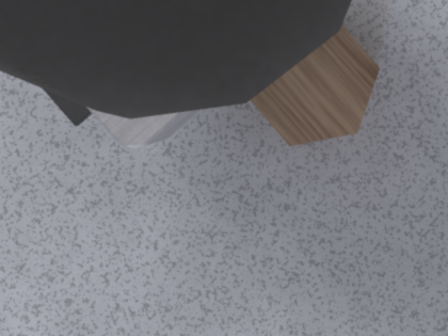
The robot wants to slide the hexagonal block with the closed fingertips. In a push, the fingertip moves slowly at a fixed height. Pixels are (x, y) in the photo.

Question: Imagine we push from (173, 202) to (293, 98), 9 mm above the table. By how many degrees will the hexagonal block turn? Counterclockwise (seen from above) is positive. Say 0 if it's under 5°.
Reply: 0
